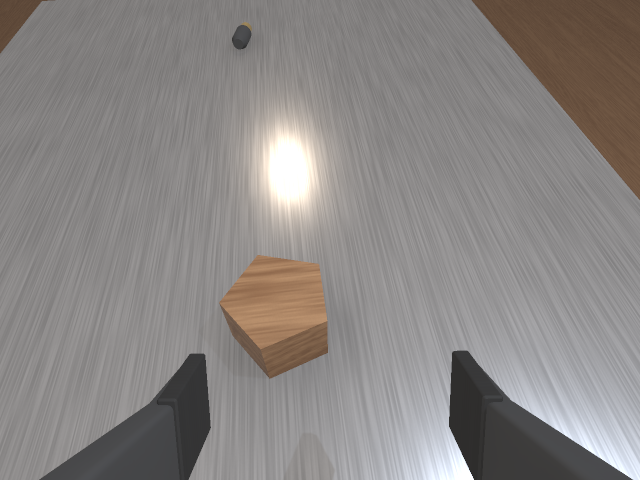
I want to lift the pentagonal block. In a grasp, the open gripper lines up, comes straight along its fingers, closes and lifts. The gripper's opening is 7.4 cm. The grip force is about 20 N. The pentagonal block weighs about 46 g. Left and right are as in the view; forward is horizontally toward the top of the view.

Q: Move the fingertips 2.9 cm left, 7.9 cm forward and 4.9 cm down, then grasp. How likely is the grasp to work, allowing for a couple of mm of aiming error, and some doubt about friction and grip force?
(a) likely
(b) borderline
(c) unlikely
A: b

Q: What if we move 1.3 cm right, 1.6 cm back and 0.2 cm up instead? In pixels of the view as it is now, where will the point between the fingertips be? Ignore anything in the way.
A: (375, 446)

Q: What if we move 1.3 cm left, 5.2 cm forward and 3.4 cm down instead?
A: (299, 301)

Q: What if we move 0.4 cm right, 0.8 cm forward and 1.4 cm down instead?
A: (341, 381)

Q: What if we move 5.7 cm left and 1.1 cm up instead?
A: (131, 378)

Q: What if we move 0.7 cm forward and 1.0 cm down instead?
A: (328, 380)

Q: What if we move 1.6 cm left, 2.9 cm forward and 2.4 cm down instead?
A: (287, 337)
